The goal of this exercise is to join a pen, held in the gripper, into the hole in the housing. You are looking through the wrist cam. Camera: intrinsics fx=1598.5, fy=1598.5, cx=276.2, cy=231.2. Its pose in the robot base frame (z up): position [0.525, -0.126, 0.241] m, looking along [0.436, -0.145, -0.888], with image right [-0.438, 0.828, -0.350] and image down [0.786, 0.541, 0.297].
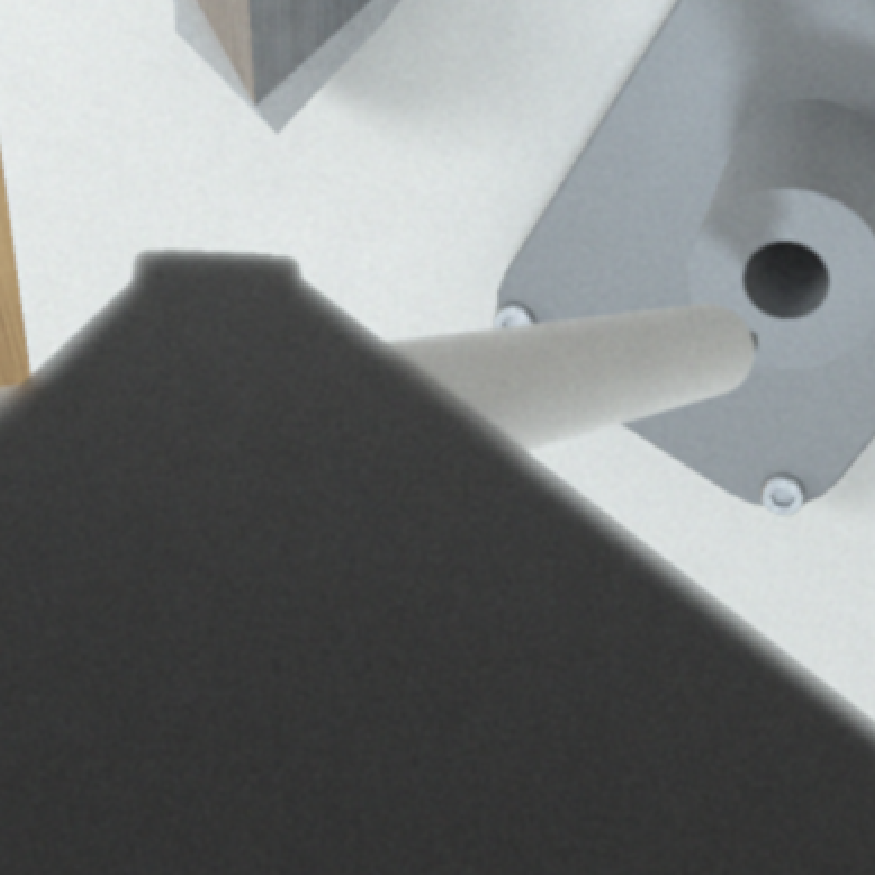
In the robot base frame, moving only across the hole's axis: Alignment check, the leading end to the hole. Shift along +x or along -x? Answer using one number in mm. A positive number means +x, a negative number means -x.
-3.9
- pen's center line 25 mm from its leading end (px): (689, 353)
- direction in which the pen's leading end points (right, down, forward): [0.52, 0.00, 0.85]
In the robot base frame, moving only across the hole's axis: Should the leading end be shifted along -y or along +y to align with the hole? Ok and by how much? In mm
0.2 mm +y
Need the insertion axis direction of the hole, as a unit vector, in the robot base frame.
[0.00, 0.00, -1.00]
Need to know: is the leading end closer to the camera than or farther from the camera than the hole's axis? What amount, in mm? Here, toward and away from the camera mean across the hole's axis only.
3.6 mm farther
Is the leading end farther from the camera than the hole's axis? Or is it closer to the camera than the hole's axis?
farther
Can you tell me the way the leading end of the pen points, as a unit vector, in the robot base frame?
[0.15, 0.31, -0.94]
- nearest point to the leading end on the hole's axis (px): (778, 313)
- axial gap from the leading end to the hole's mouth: 11.4 mm
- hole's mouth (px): (785, 280)
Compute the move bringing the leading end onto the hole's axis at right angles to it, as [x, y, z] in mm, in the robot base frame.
[-3.9, 0.2, 0.0]
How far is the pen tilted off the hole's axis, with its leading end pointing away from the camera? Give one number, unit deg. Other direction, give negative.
+15
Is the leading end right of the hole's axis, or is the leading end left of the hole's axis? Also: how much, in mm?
1.7 mm left
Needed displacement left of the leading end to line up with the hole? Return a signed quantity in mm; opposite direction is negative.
-1.7
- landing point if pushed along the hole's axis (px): (764, 305)
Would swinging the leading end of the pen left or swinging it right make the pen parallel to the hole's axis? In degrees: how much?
13° left
